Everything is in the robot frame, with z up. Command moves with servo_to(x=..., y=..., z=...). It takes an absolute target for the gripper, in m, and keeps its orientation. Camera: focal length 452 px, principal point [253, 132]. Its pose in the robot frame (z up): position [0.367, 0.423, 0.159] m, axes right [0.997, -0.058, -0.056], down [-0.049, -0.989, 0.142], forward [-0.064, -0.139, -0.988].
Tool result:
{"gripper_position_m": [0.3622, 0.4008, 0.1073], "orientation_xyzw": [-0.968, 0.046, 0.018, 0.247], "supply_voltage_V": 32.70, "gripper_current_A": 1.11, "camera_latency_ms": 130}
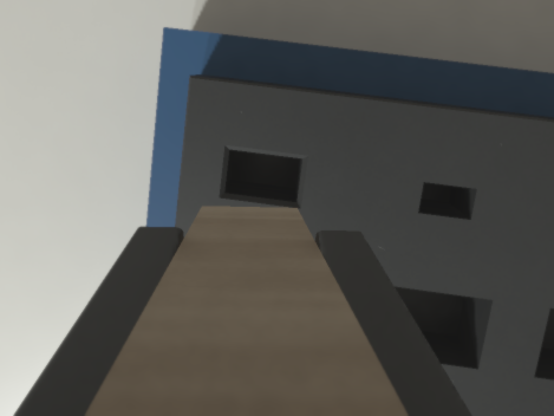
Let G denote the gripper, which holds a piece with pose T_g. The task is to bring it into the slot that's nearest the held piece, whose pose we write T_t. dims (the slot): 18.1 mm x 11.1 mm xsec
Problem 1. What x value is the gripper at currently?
0.3622 m

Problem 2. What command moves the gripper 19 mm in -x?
servo_to(x=0.3432, y=0.4008, z=0.1073)
